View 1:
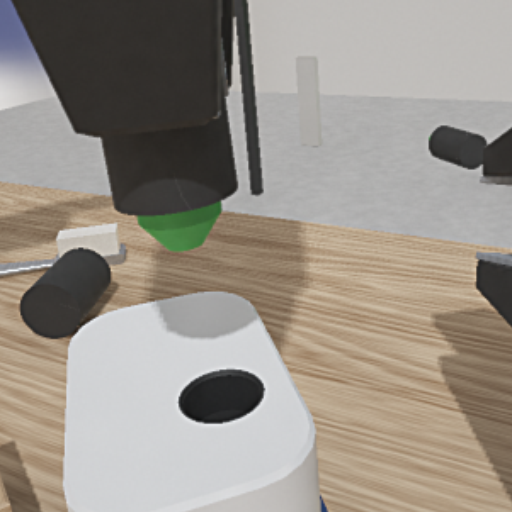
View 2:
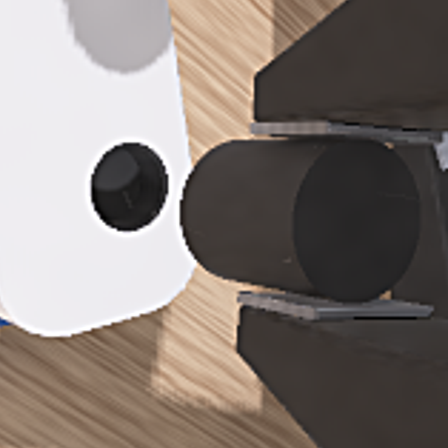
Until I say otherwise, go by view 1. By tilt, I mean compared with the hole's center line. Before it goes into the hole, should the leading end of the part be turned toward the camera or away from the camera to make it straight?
away
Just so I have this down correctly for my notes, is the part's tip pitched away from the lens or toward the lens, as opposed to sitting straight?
Toward
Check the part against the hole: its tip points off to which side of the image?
Right
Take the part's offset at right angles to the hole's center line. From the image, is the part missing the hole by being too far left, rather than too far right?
Yes
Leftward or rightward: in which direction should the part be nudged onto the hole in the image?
Rightward
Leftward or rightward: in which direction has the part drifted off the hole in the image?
Leftward
